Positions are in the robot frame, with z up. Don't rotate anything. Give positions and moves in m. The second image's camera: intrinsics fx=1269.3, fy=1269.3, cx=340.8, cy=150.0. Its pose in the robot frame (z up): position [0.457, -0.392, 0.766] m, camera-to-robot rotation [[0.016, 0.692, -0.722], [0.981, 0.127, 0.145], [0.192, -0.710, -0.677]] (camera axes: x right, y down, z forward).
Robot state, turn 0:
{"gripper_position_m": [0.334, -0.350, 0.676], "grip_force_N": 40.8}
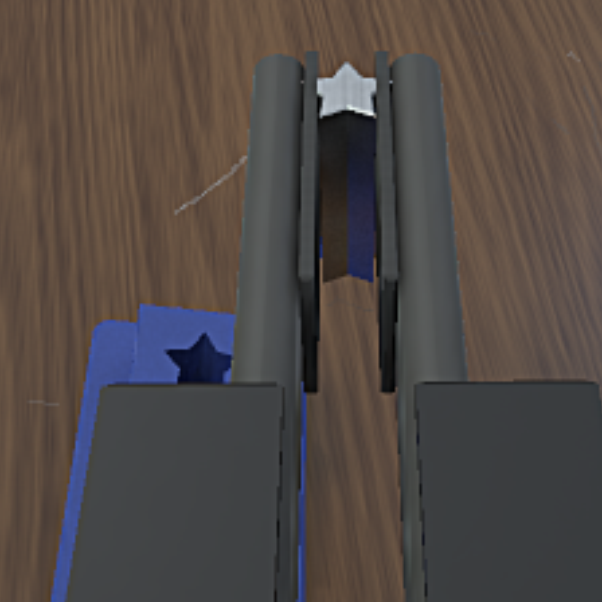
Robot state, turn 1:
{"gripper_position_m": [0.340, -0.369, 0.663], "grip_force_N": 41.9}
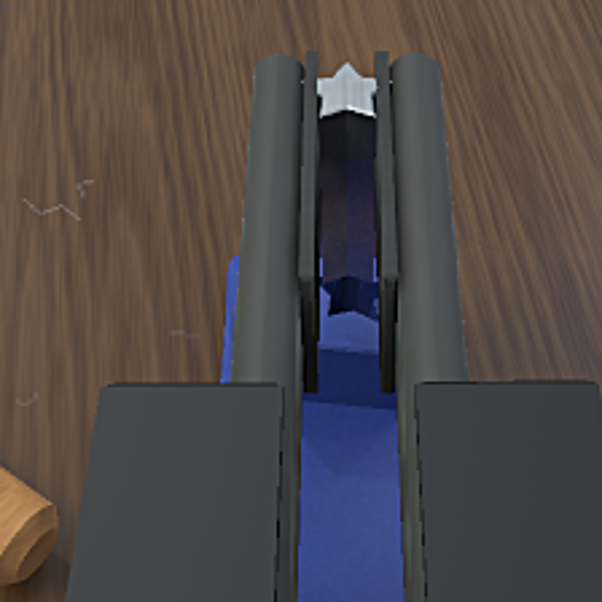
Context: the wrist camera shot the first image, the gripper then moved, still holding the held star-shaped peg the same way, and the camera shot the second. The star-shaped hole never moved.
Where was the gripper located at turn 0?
[0.334, -0.350, 0.676]
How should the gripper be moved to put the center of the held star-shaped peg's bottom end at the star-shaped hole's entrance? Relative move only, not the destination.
[-0.002, 0.002, -0.009]
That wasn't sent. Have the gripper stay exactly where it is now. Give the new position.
[0.340, -0.369, 0.663]
